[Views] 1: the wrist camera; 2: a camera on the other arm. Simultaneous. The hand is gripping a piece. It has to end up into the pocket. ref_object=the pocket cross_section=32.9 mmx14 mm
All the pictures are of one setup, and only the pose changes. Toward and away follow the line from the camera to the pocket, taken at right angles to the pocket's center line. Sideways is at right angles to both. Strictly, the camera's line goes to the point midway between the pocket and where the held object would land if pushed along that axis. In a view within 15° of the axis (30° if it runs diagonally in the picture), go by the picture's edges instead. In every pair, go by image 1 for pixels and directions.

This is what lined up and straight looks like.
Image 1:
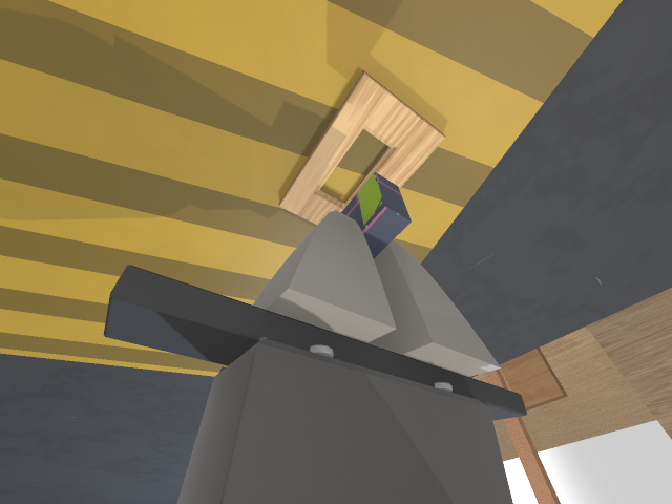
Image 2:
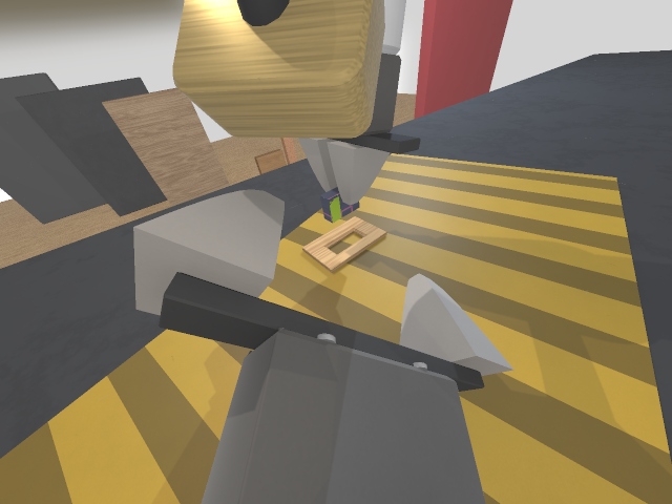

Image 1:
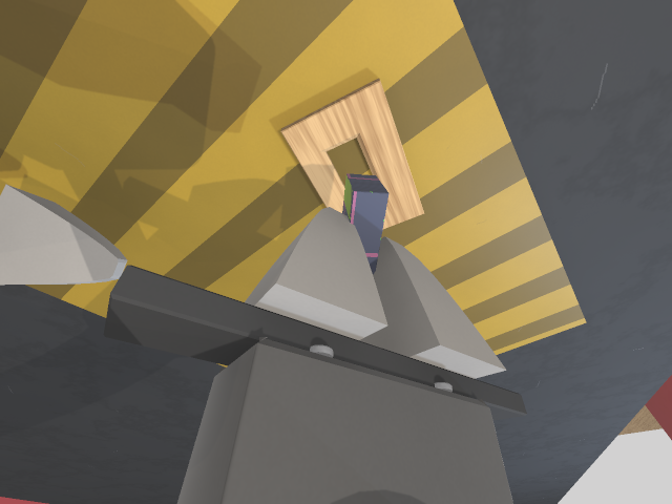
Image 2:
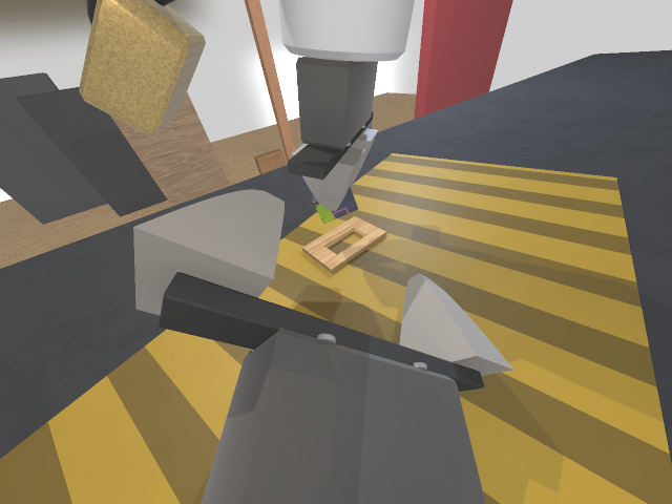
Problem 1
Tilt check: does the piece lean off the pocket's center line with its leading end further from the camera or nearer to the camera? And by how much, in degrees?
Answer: further, 14°
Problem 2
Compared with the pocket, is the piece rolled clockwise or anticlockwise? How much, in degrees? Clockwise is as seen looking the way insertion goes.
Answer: clockwise, 31°
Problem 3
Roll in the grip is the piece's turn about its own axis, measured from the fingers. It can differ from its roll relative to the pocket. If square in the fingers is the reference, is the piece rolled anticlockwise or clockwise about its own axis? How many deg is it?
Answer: anticlockwise, 27°
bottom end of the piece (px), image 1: (356, 214)

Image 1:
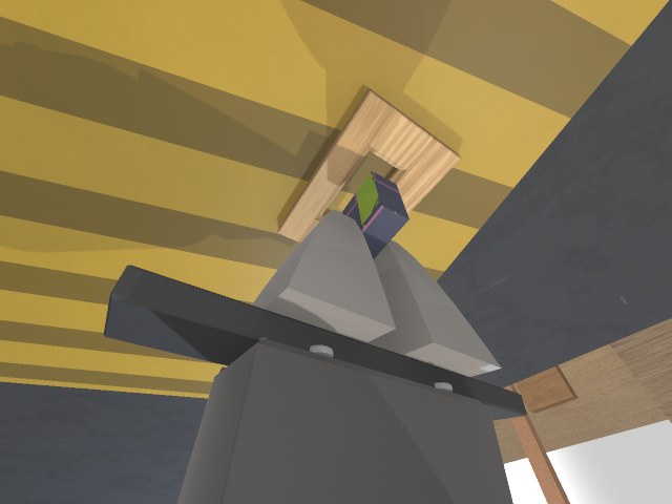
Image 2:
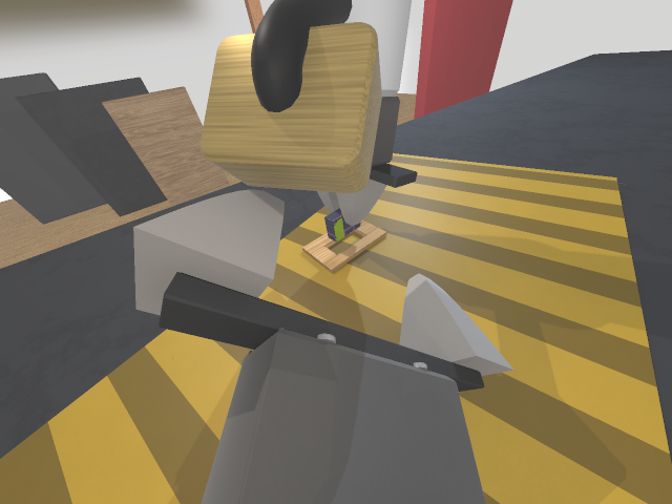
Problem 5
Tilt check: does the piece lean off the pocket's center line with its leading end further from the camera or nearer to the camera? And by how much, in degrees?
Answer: 0°
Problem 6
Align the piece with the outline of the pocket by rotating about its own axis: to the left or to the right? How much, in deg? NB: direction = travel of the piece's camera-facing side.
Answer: right, 3°
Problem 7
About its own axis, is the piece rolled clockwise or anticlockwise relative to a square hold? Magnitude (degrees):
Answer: anticlockwise, 4°
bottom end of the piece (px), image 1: (360, 209)

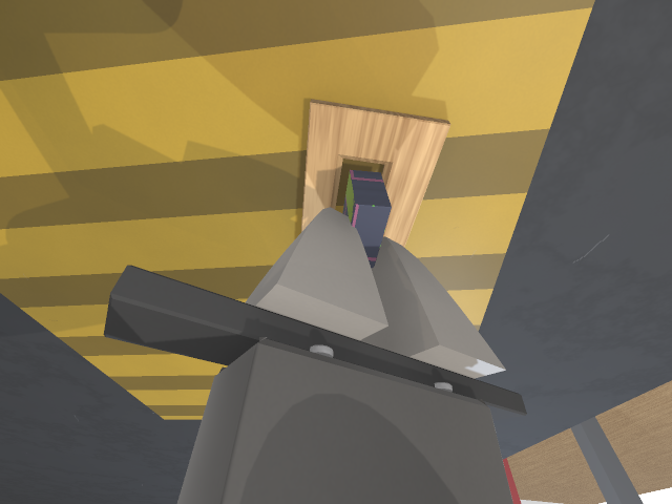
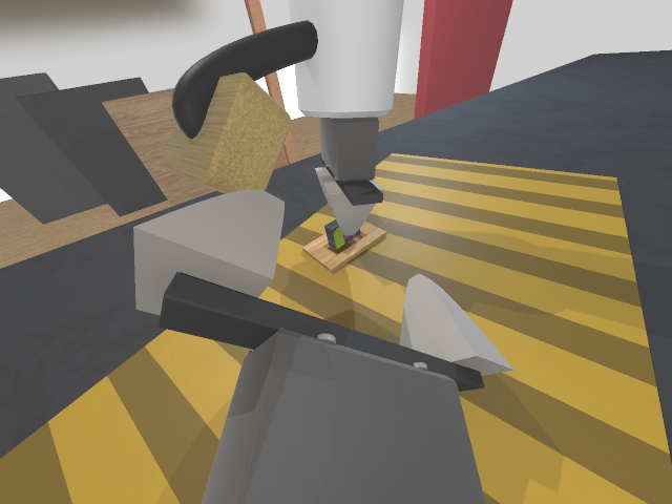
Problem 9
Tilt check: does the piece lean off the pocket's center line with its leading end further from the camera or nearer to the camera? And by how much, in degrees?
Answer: nearer, 1°
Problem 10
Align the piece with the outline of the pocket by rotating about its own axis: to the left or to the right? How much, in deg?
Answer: right, 1°
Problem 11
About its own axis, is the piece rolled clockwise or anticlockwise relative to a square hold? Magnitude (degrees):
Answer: anticlockwise, 27°
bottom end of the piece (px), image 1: (357, 207)

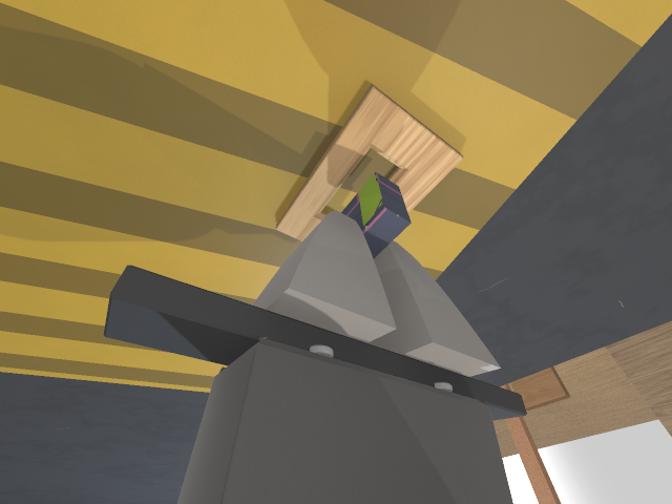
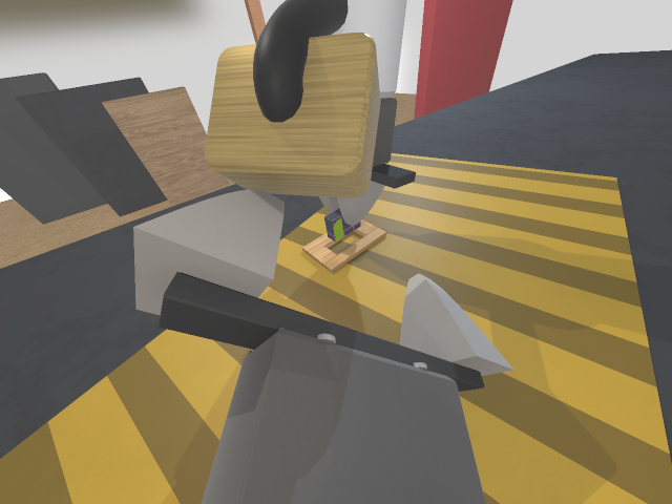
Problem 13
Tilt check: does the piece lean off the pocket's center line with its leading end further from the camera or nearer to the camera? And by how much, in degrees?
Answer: 0°
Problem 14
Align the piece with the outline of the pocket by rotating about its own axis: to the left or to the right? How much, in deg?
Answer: 0°
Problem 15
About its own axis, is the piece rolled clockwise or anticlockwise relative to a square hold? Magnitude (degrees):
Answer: 0°
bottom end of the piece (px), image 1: (360, 209)

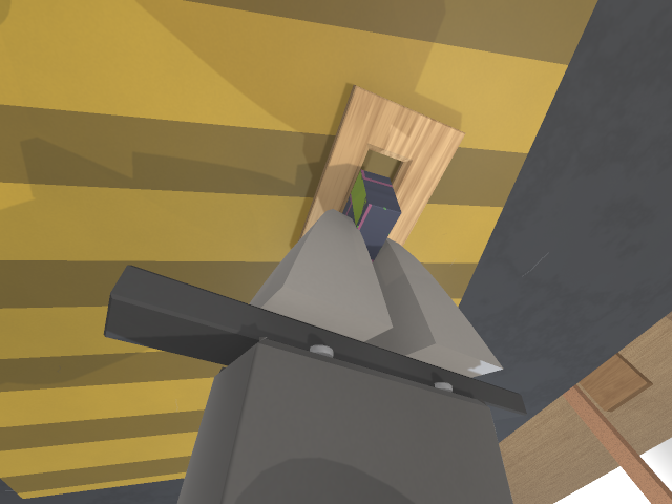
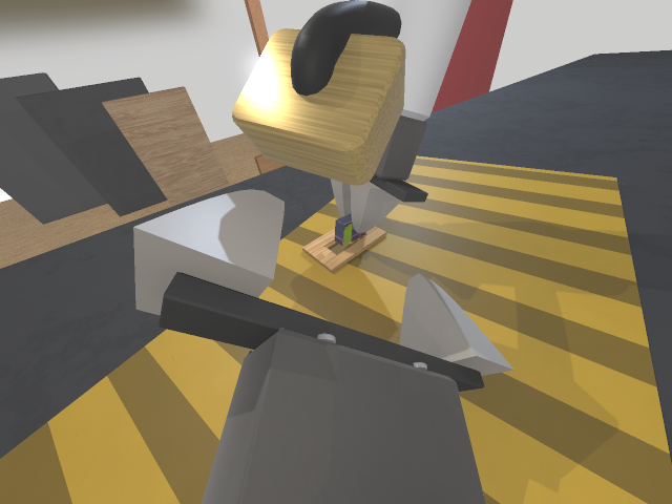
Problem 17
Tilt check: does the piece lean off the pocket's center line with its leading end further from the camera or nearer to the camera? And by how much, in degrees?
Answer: nearer, 5°
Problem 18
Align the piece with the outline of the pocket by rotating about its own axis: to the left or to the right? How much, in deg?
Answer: right, 3°
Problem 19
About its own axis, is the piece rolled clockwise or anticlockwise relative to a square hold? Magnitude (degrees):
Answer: anticlockwise, 15°
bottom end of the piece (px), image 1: (359, 208)
